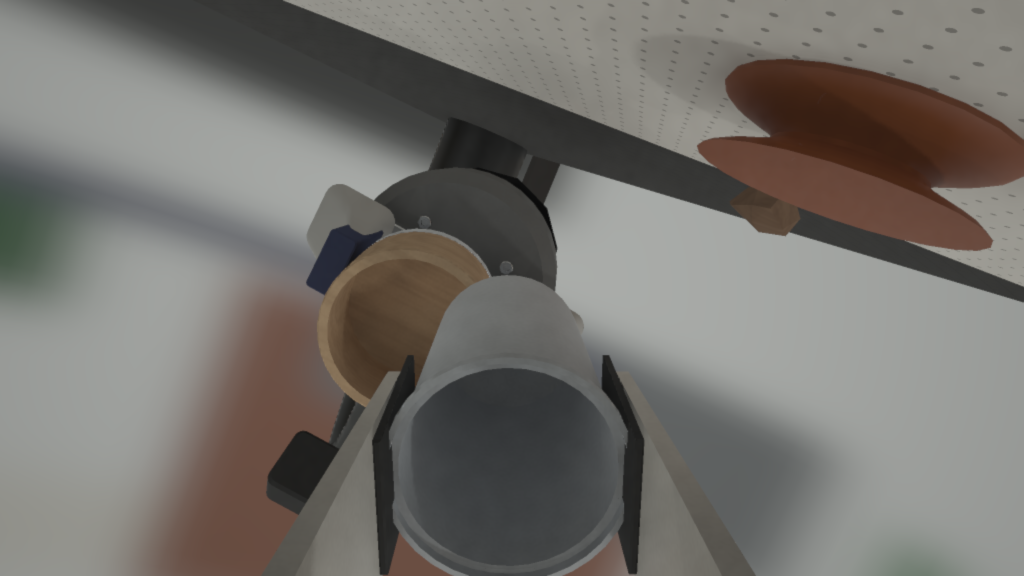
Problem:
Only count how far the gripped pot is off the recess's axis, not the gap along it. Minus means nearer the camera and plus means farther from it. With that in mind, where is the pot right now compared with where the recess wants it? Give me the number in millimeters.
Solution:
-7.8 mm

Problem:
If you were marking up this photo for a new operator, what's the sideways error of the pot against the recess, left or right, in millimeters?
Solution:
Right, 26.1 mm

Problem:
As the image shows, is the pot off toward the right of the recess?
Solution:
Yes

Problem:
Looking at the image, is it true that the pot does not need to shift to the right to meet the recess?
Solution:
Yes
